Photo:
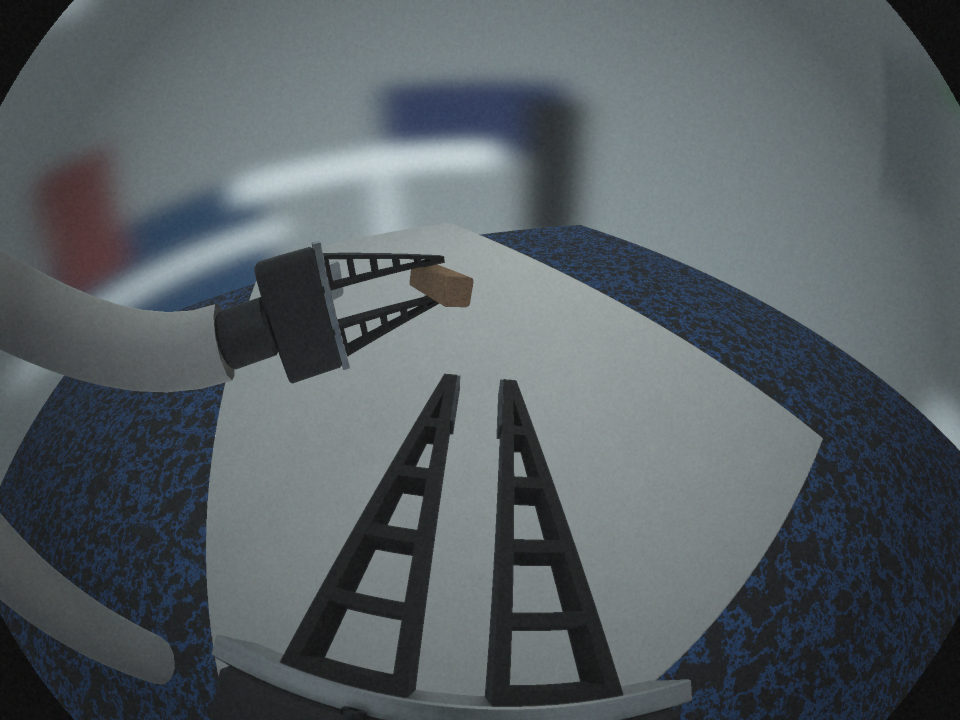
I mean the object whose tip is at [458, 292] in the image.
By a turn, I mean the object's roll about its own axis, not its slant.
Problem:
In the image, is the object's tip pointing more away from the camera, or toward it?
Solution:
toward

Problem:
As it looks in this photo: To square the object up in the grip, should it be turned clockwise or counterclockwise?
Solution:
counterclockwise

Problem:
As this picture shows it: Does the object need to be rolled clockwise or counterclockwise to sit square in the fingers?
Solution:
counterclockwise

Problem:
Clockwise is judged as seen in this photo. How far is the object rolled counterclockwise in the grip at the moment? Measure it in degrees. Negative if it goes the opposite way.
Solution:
-15
